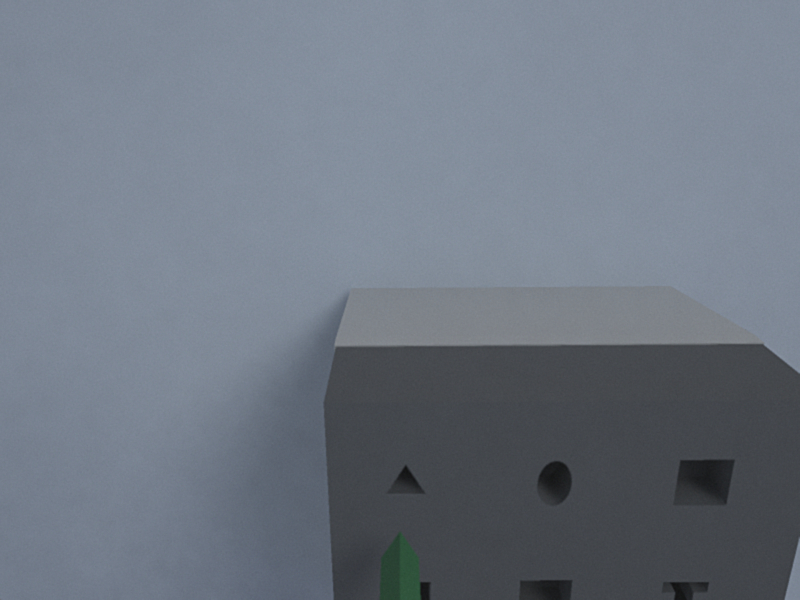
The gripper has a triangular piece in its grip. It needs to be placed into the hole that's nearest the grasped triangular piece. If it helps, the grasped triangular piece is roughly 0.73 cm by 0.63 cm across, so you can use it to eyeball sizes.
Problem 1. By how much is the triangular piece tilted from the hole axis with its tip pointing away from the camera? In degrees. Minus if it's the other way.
0
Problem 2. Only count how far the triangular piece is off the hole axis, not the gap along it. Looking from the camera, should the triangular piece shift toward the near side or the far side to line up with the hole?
Near side
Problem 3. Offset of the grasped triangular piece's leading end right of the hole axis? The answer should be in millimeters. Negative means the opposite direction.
-1
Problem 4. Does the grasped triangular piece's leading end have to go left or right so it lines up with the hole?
Right
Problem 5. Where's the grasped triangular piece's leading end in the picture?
[400, 547]
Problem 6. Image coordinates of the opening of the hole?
[405, 484]
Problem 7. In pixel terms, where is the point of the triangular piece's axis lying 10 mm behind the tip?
[400, 585]
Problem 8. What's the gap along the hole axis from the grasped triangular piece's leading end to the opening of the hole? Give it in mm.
9 mm
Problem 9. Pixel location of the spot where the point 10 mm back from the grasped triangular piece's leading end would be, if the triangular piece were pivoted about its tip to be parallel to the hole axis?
[400, 585]
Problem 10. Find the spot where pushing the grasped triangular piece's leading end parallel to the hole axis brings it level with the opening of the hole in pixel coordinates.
[400, 515]
